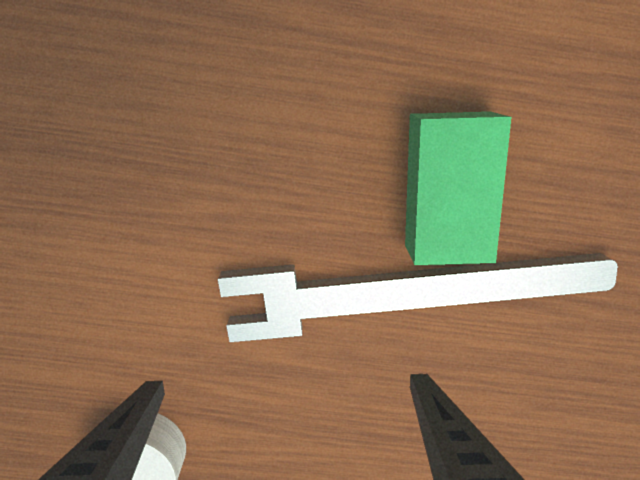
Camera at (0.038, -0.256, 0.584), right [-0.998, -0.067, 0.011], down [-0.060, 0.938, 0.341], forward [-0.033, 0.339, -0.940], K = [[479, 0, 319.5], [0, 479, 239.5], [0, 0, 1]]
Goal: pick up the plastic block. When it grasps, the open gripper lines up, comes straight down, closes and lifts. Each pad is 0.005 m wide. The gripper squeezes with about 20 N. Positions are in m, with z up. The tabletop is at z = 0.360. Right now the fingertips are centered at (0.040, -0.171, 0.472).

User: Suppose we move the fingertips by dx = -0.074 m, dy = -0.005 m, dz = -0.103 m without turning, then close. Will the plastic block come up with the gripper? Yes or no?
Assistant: Yes

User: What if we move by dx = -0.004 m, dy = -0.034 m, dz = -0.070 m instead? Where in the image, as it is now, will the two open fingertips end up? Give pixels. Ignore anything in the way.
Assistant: (223, 203) and (398, 198)

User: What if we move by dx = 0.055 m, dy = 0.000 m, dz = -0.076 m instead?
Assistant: (87, 268) and (249, 264)

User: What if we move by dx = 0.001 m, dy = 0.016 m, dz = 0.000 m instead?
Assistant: (163, 432) and (400, 426)

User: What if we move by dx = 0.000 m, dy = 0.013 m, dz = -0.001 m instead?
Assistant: (166, 422) and (403, 416)
